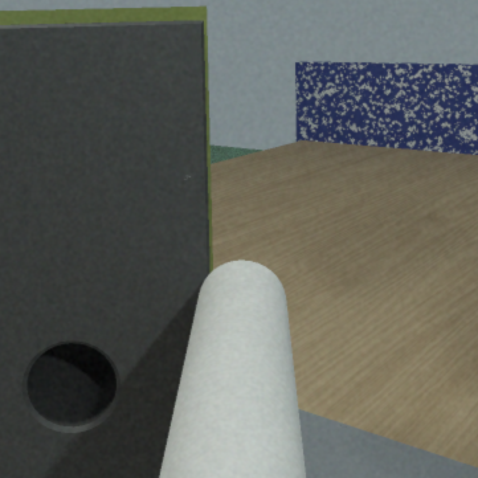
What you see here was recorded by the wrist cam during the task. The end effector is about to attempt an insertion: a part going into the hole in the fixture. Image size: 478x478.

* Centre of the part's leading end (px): [242, 302]

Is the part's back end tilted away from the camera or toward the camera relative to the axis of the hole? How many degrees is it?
Toward, 0.9 degrees

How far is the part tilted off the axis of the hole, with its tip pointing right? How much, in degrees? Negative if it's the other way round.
7.9

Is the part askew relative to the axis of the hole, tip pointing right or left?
Right

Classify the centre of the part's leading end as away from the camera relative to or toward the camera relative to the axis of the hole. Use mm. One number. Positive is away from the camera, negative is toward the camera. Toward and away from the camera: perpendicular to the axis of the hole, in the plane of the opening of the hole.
-13.8
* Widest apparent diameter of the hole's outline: 90 px
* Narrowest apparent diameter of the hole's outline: 83 px
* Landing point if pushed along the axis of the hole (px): [241, 300]
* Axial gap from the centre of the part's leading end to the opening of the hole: 1.2 mm

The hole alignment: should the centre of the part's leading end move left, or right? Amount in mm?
Left, 28.9 mm

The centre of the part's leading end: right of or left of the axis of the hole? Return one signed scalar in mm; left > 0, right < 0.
-28.9
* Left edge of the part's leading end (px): [198, 302]
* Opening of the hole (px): [71, 387]
